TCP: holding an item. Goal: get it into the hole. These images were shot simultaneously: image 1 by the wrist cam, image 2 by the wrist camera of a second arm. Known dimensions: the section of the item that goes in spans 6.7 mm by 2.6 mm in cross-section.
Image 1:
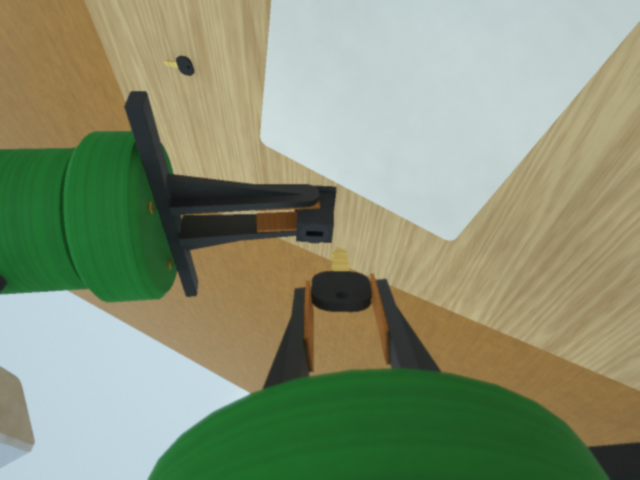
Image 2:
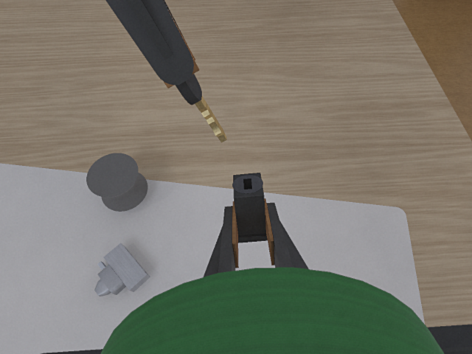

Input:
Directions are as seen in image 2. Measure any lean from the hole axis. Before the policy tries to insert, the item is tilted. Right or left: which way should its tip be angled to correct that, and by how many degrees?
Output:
Left, 23 degrees
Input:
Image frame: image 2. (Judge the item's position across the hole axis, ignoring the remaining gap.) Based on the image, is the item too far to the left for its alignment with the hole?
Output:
Yes
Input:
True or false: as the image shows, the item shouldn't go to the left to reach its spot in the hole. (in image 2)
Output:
True
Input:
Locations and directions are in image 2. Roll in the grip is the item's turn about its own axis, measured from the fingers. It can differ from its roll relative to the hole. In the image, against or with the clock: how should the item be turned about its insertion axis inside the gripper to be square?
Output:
against the clock
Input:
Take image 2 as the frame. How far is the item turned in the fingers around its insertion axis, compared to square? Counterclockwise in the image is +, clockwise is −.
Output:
-8°
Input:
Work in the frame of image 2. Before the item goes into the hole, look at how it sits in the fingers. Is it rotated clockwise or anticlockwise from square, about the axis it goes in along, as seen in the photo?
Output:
It's rotated clockwise from square.
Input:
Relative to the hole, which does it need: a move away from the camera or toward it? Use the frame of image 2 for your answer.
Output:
toward
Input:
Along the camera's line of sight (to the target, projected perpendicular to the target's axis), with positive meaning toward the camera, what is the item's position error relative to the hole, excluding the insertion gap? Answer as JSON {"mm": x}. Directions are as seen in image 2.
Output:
{"mm": -9.2}
